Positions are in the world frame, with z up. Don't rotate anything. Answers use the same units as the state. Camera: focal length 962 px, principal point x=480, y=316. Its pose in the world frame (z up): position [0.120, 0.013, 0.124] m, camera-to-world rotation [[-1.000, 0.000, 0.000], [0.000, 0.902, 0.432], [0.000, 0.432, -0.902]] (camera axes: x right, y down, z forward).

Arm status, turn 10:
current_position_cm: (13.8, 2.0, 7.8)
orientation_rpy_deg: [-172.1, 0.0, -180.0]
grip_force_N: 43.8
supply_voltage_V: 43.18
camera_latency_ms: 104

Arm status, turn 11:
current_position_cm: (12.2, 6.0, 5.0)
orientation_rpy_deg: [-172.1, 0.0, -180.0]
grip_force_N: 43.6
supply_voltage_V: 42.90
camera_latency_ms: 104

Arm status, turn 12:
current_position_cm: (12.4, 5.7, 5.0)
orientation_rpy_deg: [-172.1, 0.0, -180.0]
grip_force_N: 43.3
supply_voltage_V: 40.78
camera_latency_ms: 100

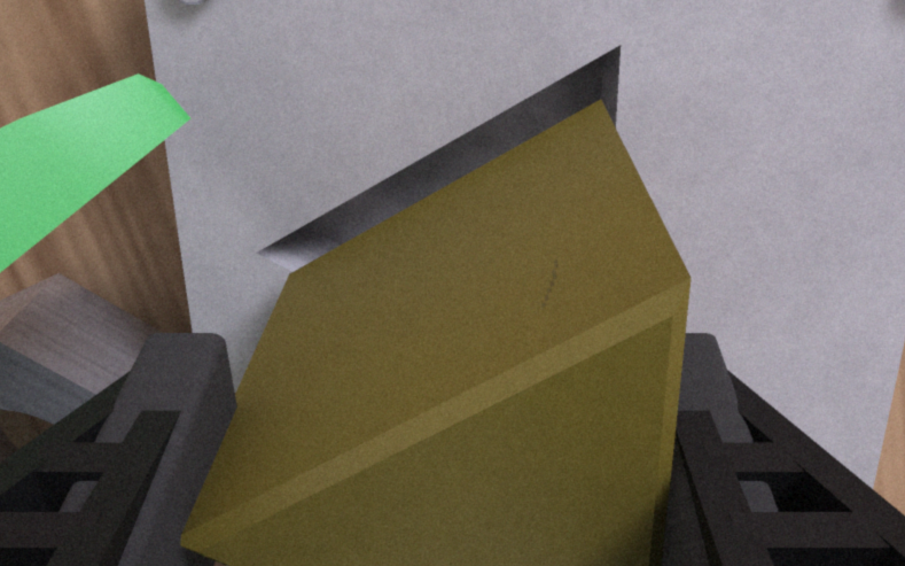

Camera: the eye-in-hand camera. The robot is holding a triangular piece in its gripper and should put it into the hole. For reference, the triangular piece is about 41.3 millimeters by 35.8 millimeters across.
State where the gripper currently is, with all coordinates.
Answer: (12.4, 5.7, 5.0)
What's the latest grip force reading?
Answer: 43.3 N
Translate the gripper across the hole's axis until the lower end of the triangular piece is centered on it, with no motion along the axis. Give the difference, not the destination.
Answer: (0.0, -0.2, 0.0)
